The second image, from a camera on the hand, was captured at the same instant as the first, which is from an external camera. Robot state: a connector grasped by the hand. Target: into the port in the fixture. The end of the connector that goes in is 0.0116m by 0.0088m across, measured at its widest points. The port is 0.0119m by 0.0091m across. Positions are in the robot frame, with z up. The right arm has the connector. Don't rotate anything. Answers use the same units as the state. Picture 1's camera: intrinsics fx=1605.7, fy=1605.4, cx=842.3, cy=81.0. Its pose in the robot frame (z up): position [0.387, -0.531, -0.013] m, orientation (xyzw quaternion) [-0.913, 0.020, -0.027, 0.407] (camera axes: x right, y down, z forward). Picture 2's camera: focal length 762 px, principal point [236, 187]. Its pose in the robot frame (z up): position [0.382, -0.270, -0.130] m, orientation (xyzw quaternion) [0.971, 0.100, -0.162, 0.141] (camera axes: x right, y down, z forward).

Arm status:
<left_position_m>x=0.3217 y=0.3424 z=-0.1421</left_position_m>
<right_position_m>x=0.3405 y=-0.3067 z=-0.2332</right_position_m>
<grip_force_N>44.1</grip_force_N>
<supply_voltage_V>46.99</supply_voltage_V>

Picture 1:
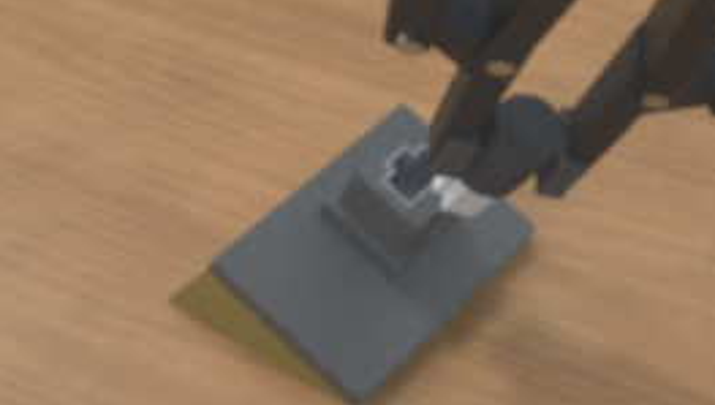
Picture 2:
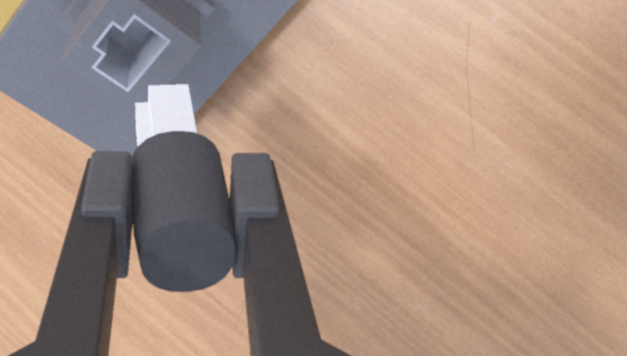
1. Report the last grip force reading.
44.1 N

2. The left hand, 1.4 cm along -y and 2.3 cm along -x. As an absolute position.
x=0.2987 y=0.3284 z=-0.1421

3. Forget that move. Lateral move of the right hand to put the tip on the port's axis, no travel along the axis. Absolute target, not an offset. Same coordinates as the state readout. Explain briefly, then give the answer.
Now at x=0.3405 y=-0.3067 z=-0.2332
Move by x=-0.0060 y=0.0049 z=0.0046
x: 0.3405 - 0.0060 = 0.3345
y: -0.3067 + 0.0049 = -0.3018
z: -0.2332 + 0.0046 = -0.2286
=> x=0.3345 y=-0.3018 z=-0.2286
